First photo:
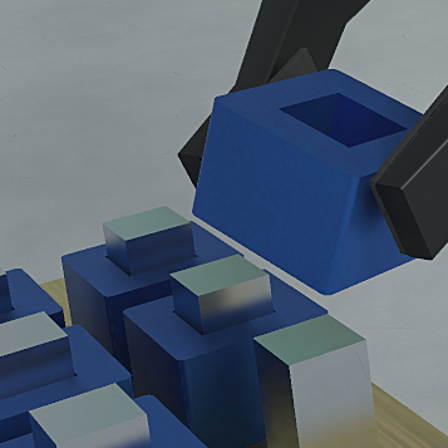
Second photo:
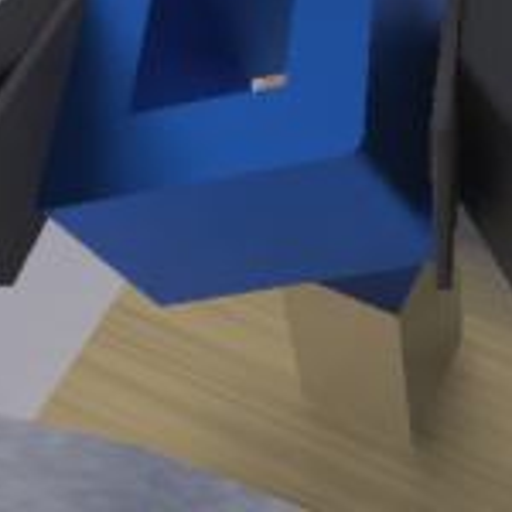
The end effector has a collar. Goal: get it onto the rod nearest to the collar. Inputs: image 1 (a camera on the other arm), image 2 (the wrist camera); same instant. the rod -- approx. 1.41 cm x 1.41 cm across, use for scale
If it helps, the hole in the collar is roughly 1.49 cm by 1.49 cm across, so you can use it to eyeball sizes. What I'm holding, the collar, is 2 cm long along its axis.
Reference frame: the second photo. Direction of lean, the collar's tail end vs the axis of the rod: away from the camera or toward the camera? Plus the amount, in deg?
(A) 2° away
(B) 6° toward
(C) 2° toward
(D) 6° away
C
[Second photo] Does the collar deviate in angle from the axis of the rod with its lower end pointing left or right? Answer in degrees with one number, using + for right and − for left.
20
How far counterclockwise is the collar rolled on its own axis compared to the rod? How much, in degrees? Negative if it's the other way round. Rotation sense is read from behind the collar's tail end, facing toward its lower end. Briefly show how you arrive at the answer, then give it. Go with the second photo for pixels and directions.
Across its lower end, its midline runs from (176, 160) to (457, 106)
Matched to the rod, that would run from (195, 106) to (444, 164)
So it's rolled about 22° counterclockwise
Answer: 22
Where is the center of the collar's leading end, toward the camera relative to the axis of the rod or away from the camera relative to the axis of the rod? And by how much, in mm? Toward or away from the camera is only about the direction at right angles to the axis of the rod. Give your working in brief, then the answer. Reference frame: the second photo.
The second photo: lower end at (313, 134), rod at (367, 234)
The first photo: lower end at (317, 231), rod at (309, 338)
Let g be the gap along the axis, d the offset away from the second photo's camera, and s the offset to the right in the second photo
s ≈ -4.0 mm
In the second photo it looks 9.9 mm out along the axis: 0.53 g + 0.85 d + 0.02 s = 9.9
In the first photo it looks 16.8 mm out along the axis: 0.91 g - 0.34 d + 0.21 s = 16.8
Solving: g = 19.3 mm, d = -0.3 mm
Answer: toward, 0.3 mm
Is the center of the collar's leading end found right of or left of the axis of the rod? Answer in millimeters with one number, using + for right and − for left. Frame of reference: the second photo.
-4.0
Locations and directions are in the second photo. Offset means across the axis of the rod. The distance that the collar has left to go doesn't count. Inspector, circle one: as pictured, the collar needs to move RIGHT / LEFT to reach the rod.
Right
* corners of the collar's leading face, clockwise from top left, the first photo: (187, 212), (310, 172), (443, 248), (326, 298)
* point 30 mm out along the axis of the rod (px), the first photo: (287, 167)
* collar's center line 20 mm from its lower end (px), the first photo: (343, 120)
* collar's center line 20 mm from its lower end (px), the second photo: (217, 25)
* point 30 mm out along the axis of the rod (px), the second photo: (344, 53)
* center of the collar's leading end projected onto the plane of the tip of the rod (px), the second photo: (330, 243)
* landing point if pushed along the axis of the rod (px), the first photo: (330, 340)
